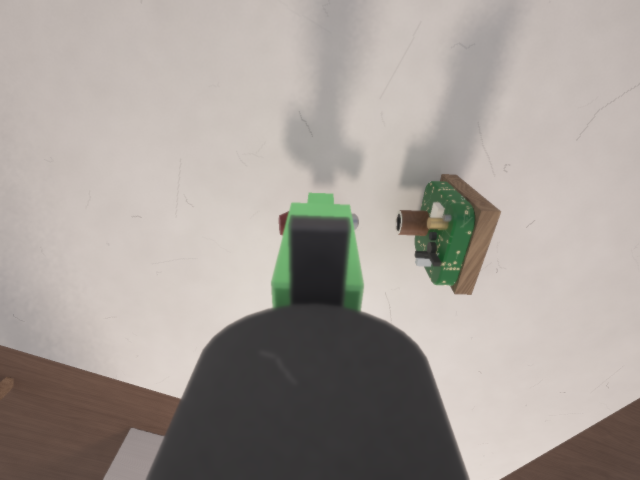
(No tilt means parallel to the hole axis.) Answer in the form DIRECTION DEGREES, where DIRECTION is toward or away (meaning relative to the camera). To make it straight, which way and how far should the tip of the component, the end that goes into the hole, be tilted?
toward 13.2

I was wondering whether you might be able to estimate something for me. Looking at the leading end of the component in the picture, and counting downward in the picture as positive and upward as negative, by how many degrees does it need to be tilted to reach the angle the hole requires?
+4.5°
